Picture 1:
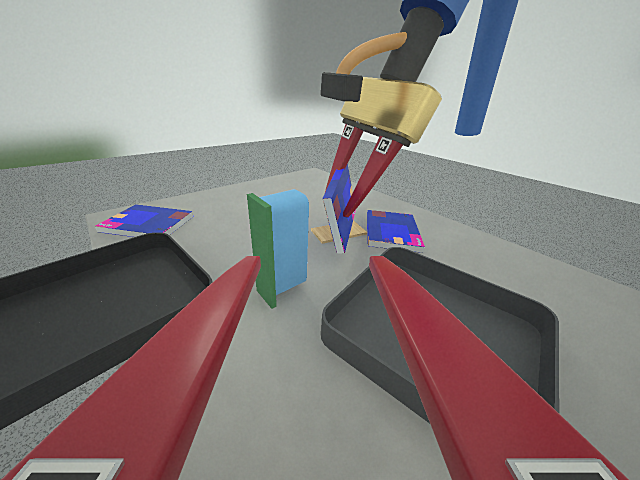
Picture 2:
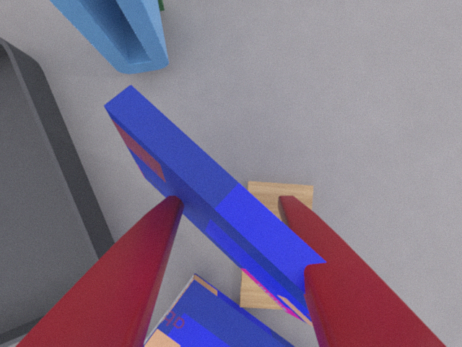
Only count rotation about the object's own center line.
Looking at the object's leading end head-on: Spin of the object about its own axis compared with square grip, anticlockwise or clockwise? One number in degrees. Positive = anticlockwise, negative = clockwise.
+11

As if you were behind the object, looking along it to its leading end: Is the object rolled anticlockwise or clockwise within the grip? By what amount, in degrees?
11° clockwise

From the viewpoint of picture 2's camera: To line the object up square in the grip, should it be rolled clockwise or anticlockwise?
anticlockwise

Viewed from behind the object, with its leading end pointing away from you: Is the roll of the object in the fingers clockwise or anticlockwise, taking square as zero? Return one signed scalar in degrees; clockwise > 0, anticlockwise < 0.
+11
